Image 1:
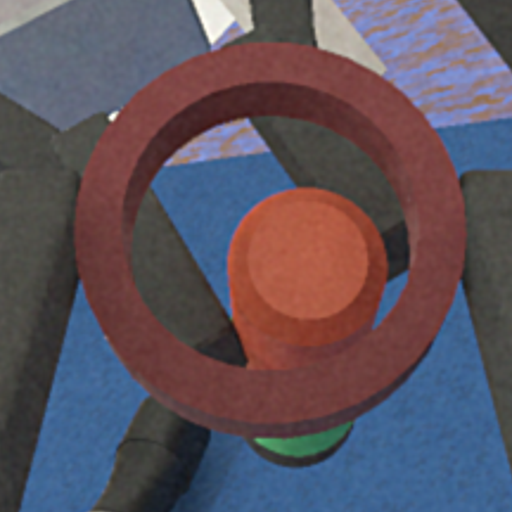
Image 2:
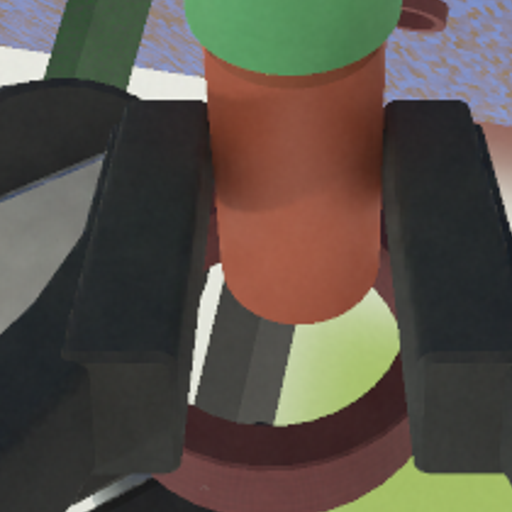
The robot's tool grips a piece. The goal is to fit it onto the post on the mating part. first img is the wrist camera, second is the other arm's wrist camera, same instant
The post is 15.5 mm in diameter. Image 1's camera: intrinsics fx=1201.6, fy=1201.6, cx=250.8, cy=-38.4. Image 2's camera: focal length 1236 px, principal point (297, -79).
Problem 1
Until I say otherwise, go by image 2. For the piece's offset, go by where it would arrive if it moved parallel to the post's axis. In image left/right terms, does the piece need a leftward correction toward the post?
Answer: No
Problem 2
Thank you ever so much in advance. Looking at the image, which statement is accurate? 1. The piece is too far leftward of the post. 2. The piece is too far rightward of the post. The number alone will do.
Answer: 1
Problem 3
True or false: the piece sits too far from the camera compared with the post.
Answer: False
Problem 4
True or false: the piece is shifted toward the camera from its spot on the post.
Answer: True
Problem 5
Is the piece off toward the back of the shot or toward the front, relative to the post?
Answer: Toward the front
